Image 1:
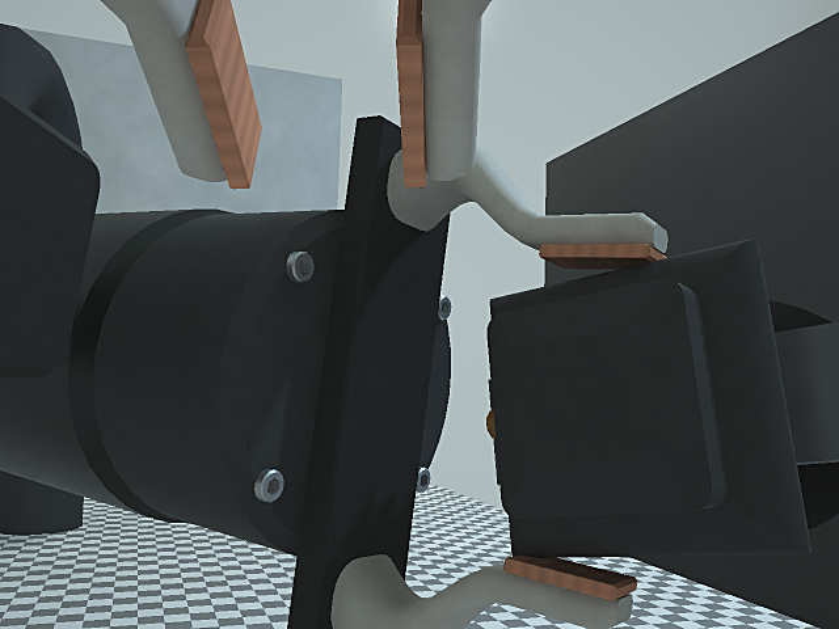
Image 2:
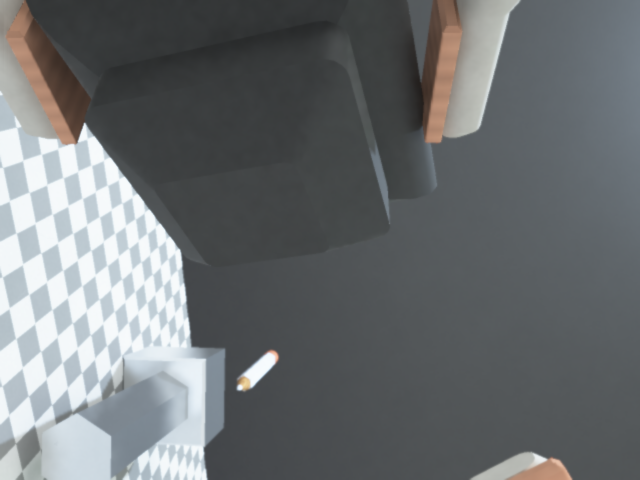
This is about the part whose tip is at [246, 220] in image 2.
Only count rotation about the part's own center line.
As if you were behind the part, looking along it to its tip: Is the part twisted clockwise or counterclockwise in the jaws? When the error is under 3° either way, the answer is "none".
Clockwise
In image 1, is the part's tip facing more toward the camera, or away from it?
Toward
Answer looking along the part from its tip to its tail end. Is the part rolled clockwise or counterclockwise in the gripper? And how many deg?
13° counterclockwise
